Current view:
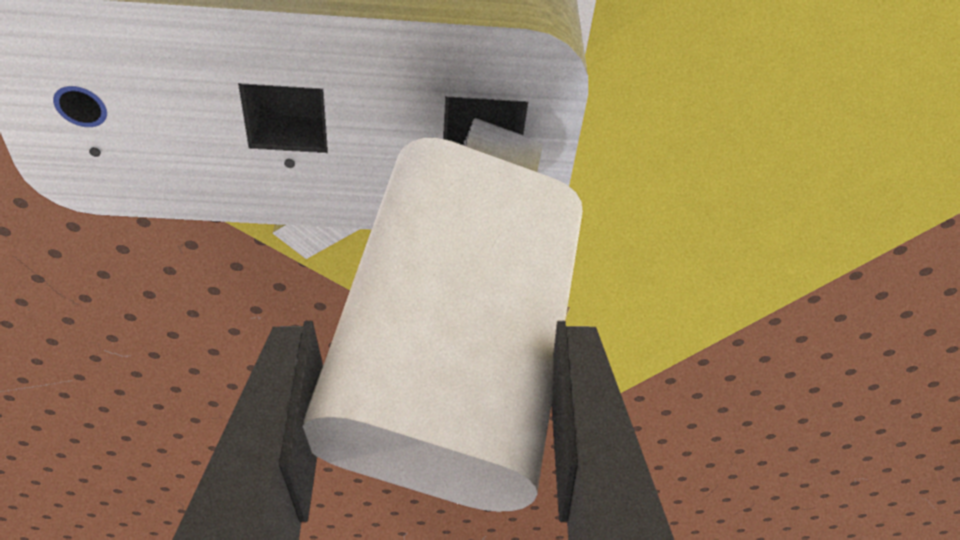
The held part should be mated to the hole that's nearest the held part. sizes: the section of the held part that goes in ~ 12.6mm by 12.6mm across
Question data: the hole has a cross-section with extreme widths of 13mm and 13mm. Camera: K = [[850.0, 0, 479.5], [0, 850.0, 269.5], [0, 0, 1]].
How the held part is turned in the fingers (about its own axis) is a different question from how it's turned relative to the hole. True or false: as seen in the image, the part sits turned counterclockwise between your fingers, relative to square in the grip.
False
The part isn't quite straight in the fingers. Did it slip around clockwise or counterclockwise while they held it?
It slipped around clockwise, 17 degrees.
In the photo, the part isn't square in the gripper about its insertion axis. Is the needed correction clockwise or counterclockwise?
Counterclockwise
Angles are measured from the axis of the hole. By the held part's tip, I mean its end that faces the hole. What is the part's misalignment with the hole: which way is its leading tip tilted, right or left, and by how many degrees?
Right, 11 degrees
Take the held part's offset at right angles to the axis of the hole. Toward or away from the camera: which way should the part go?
Toward the camera
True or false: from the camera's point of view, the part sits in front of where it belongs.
False
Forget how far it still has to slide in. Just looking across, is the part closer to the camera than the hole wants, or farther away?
farther away
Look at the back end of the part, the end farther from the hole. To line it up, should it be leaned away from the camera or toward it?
Toward it
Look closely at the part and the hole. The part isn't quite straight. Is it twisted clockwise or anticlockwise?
clockwise
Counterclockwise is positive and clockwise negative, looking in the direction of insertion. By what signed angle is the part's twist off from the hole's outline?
-13°
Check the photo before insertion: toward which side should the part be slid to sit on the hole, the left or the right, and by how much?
The left, 2.5 mm
